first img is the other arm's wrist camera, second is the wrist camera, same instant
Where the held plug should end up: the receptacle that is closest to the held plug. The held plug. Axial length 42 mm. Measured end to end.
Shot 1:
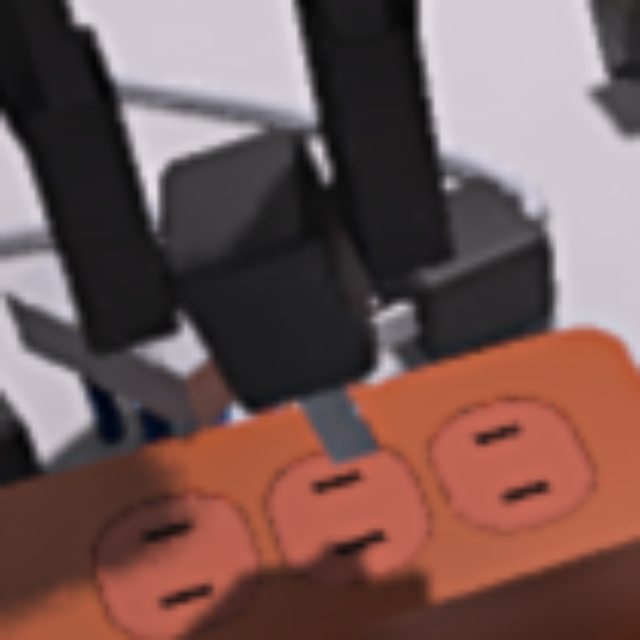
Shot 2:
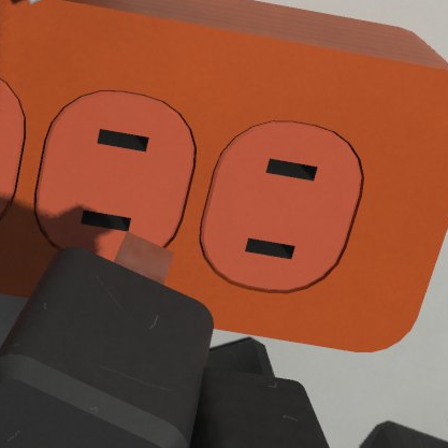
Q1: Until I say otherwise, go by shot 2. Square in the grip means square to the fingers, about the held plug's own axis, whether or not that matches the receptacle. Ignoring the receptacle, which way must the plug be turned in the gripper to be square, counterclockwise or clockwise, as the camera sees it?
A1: It must be turned counterclockwise in the gripper.
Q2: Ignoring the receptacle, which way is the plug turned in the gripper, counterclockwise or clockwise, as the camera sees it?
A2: It's turned clockwise in the gripper.
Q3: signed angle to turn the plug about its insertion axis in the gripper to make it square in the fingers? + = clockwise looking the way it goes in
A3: -10.5°
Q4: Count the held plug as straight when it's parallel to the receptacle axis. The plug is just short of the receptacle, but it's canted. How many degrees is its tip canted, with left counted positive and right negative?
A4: -11.9°
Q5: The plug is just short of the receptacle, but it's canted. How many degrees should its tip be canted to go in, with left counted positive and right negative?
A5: +11.9°
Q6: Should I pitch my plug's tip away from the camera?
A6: No.
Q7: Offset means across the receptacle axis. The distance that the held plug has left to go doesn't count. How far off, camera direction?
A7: 5 mm too far from the camera.
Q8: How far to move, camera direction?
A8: 5 mm toward the camera.
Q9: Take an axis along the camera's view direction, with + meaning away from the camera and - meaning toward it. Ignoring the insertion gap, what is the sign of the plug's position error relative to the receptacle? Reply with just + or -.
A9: +
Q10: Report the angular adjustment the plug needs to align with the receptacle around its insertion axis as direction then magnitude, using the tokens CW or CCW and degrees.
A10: CCW 10.5
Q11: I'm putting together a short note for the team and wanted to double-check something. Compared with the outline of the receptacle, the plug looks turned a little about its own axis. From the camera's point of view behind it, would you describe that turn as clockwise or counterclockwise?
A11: Clockwise
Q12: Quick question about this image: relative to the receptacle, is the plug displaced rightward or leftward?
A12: It's displaced rightward.
